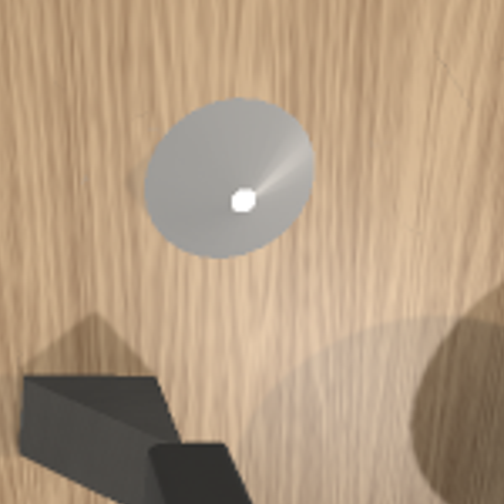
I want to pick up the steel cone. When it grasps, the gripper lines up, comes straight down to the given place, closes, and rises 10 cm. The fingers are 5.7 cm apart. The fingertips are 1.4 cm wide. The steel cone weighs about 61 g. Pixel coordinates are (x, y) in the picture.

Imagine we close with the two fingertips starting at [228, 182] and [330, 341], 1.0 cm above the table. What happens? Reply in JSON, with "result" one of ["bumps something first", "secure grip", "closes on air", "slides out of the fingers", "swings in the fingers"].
{"result": "bumps something first"}
